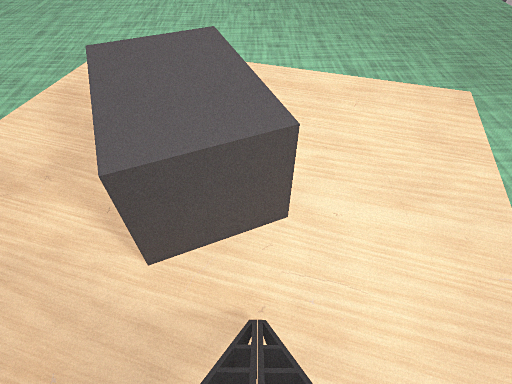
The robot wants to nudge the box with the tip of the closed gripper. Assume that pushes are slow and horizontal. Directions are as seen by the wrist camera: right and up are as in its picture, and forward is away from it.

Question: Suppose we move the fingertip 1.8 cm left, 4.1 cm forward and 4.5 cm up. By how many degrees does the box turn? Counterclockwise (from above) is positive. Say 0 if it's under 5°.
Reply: 0
